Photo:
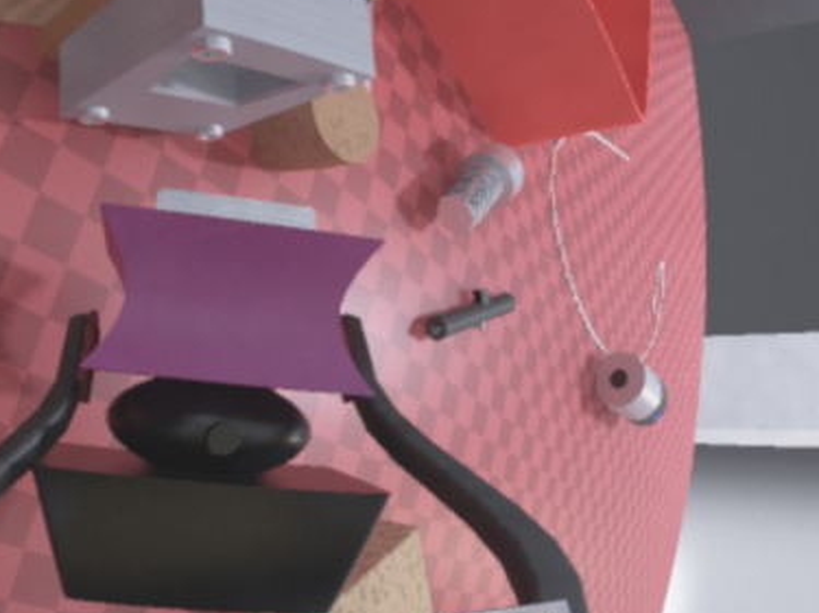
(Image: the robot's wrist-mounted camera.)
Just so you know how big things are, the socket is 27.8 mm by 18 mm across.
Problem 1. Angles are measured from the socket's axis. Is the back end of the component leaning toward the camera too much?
Yes
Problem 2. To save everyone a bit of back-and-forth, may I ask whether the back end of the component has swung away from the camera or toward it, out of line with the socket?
Toward
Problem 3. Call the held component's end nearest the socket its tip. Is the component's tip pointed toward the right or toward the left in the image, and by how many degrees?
Toward the right, 8°
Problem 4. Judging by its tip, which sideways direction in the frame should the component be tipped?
Left
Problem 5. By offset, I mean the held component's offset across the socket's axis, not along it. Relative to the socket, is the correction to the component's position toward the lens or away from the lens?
Away from the lens
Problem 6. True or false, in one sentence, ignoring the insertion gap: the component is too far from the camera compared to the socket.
False, it is not too far from the camera.
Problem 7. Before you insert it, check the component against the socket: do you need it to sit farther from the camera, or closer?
Farther
